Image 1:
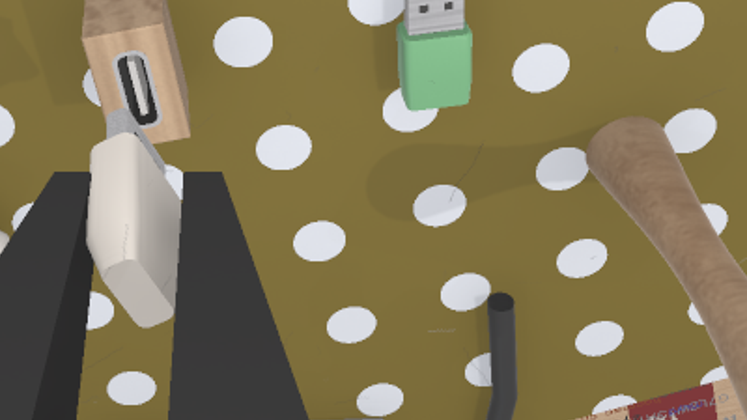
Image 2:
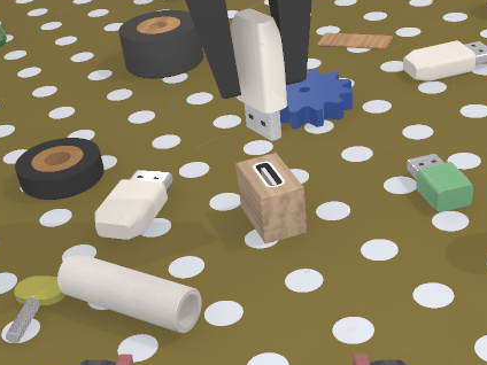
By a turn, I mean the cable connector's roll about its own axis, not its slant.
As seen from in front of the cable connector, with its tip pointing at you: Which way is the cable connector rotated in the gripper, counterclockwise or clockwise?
clockwise

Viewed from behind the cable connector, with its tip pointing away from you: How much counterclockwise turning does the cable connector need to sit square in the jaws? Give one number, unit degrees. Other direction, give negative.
-27

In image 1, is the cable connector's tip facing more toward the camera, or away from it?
away

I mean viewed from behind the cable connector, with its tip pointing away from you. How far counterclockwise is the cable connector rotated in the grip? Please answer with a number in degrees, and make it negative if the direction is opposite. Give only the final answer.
27

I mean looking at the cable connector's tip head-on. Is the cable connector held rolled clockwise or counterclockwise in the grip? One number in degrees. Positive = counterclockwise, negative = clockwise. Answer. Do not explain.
-27

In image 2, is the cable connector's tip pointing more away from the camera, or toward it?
away
